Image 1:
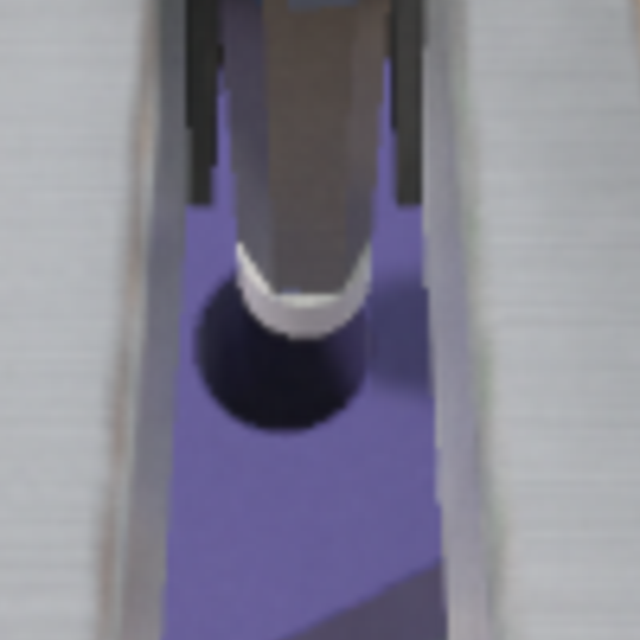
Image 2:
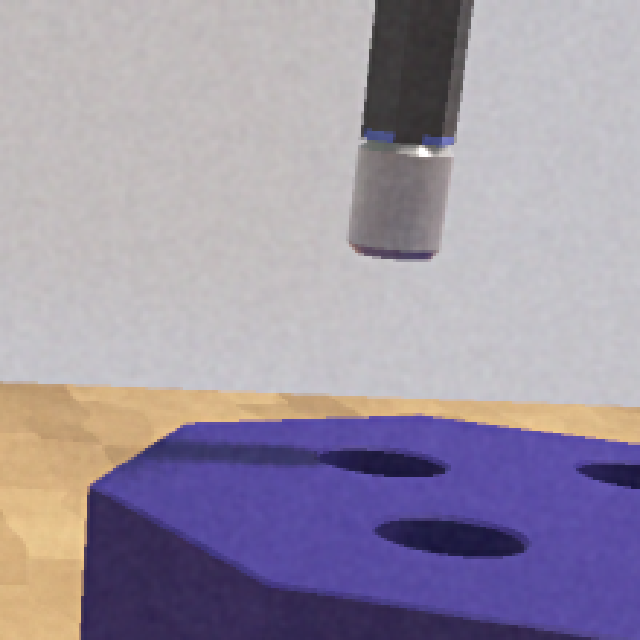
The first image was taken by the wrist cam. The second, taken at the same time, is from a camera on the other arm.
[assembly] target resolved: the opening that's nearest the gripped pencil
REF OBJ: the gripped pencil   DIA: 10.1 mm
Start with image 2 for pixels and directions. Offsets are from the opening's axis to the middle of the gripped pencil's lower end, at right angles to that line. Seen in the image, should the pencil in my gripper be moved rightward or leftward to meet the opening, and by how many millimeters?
Rightward, 1.7 mm
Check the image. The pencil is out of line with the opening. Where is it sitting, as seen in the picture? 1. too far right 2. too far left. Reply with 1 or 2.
2
